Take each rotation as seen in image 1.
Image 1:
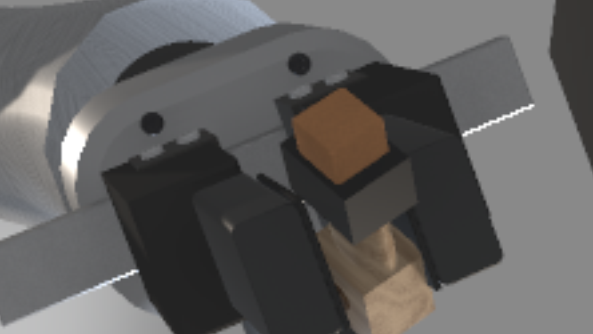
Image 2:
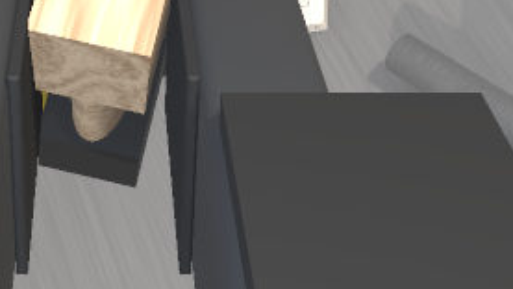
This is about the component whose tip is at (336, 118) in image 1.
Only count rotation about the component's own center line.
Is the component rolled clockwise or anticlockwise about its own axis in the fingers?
anticlockwise
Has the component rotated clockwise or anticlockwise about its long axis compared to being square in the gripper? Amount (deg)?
anticlockwise, 14°
